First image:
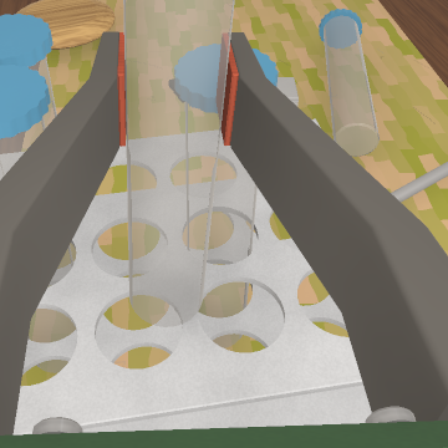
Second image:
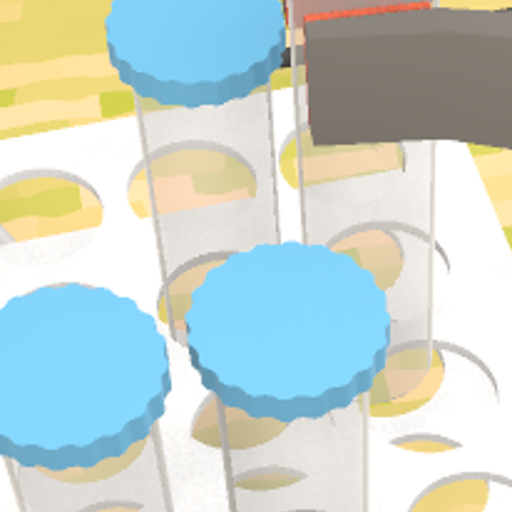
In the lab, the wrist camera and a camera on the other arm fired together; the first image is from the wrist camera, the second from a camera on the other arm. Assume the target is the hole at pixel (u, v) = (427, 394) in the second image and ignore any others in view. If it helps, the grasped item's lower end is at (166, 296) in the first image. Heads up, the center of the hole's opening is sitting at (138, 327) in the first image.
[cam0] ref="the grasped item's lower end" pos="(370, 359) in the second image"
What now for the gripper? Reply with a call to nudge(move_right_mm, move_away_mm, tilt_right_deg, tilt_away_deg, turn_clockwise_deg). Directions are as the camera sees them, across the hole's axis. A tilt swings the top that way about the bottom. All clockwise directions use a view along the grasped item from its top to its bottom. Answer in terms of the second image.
nudge(11.3, -7.0, 1, -3, 0)
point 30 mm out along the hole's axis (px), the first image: (132, 266)
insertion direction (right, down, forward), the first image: [0.03, 0.79, 0.61]
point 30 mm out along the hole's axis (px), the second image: (432, 292)
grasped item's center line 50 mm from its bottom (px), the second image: (367, 164)
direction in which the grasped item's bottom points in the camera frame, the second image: [0.00, 0.60, 0.80]
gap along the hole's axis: 2 mm
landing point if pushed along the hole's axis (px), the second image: (370, 365)
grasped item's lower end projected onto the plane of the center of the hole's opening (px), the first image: (166, 299)
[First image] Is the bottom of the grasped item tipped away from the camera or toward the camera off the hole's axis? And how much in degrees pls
0 deg
